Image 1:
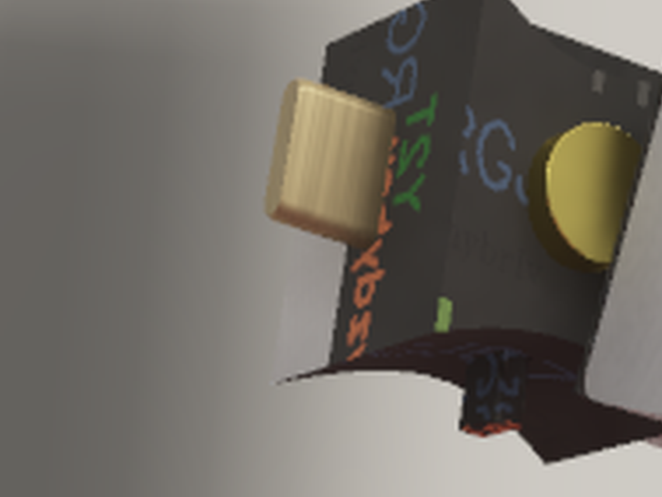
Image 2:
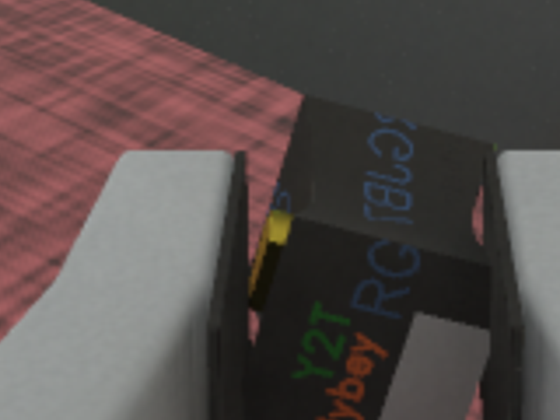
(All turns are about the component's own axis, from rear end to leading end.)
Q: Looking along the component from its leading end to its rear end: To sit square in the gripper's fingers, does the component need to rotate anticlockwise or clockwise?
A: clockwise
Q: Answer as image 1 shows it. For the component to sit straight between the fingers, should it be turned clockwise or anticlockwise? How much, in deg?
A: 16° clockwise
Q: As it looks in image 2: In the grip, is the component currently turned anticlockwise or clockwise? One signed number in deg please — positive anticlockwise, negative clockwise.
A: -16
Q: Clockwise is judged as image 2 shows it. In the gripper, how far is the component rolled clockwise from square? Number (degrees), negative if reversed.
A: +16
